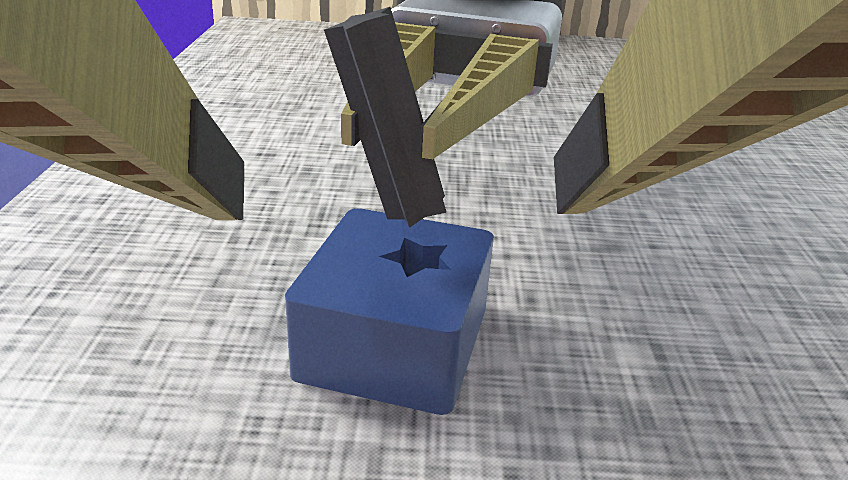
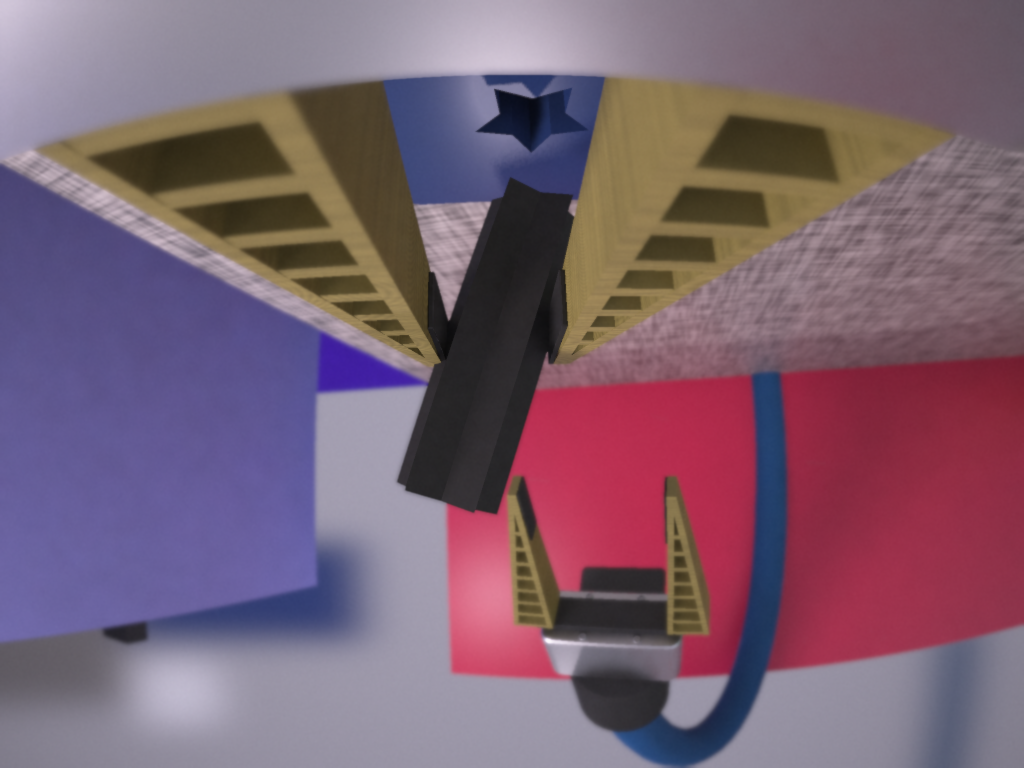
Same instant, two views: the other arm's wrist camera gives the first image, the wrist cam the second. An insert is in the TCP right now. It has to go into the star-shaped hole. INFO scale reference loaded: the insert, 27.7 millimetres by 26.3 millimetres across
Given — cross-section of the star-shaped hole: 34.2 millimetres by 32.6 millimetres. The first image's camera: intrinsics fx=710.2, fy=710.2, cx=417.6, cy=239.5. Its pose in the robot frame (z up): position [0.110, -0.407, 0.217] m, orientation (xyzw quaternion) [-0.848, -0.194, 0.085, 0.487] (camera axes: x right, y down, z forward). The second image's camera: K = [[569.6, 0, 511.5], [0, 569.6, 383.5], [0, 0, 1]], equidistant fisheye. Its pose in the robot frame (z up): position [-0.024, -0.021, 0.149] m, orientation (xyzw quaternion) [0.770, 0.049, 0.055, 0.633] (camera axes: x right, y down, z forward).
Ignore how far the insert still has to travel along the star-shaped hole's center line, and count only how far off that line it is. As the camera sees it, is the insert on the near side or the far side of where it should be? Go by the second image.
the far side
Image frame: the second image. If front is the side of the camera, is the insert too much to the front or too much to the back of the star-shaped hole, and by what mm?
Too much to the back, 5.2 mm.
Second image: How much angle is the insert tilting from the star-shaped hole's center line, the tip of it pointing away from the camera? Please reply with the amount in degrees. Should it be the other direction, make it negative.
-1
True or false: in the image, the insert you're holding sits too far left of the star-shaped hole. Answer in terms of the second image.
False
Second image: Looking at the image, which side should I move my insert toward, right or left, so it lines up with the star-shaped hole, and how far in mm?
Left, 0.7 mm
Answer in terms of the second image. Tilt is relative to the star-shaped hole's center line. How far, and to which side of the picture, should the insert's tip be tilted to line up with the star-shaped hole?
19° to the left
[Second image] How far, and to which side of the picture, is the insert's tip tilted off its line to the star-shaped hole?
19° to the right
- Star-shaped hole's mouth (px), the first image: (417, 256)
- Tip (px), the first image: (419, 210)
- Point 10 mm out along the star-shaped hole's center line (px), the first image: (418, 237)
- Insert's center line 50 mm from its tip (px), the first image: (385, 101)
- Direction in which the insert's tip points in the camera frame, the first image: [0.27, 0.85, 0.45]
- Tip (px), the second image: (539, 205)
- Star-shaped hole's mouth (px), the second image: (532, 119)
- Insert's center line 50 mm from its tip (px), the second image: (483, 374)
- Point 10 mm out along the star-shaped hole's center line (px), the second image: (533, 146)
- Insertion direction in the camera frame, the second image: [-0.02, -0.98, 0.19]
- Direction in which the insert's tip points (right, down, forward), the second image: [0.29, -0.94, 0.15]
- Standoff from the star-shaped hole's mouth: 26.7 mm
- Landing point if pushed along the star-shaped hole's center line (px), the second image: (535, 129)
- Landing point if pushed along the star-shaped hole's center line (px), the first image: (416, 263)
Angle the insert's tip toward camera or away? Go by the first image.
away
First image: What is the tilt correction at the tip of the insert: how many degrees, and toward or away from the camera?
3° away from the camera
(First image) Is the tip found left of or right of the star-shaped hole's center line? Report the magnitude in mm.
Left, 0.3 mm
